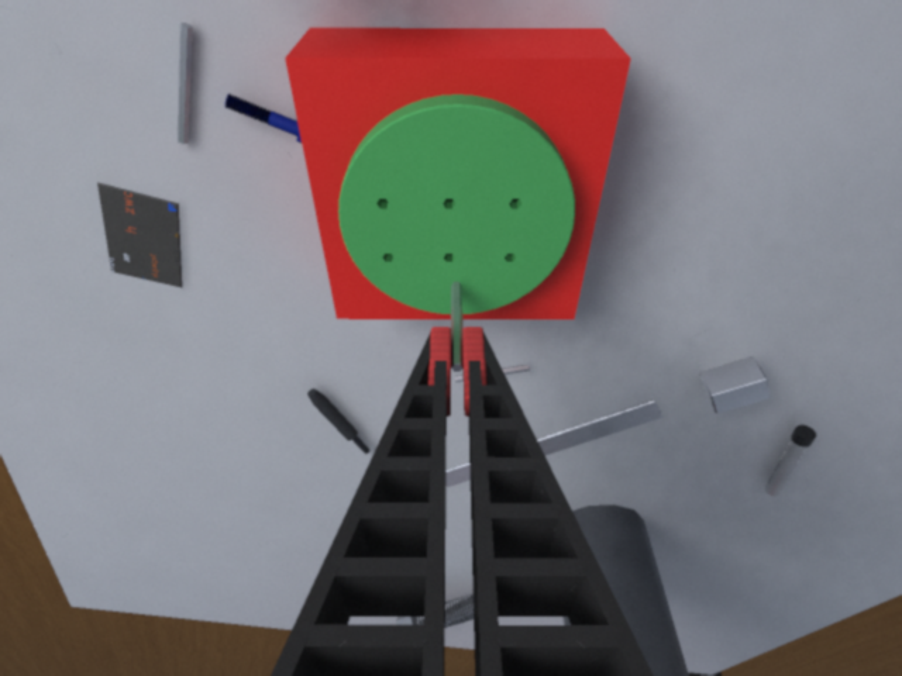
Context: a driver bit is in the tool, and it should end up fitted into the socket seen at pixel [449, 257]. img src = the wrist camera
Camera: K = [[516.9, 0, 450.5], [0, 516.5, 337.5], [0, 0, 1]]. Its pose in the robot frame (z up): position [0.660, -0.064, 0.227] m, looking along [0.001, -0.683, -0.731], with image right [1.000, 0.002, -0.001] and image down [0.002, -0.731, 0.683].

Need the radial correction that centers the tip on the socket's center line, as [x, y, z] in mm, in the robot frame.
[-2.5, 11.0, 0.0]

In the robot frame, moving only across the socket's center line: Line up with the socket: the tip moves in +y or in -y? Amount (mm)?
+y, 11.0 mm

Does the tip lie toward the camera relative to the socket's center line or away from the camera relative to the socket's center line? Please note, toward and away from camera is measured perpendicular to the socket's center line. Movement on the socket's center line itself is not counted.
Away

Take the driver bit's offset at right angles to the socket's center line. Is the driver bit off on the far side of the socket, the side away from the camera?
Yes

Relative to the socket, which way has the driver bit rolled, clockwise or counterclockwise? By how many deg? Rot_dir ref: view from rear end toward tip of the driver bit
Hard to tell from this view: probably between 29 deg clockwise and 6 deg counterclockwise. I'd look again from closer, or from another side.

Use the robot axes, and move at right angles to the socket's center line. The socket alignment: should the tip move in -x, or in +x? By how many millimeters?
-x, 2.5 mm

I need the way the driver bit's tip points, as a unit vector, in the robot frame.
[0.00, 0.01, -1.00]

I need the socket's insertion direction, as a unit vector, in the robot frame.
[0.00, 0.00, -1.00]

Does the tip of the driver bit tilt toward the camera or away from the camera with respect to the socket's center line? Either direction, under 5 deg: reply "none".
none

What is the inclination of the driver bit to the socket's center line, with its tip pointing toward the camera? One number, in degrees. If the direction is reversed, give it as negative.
0

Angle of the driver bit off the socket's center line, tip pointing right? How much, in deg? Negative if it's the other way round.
0

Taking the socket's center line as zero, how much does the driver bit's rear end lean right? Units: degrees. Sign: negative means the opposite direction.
0
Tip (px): [456, 285]
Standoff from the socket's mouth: 0.2 mm
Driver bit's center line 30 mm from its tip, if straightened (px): [457, 346]
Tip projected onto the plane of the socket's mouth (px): [456, 285]
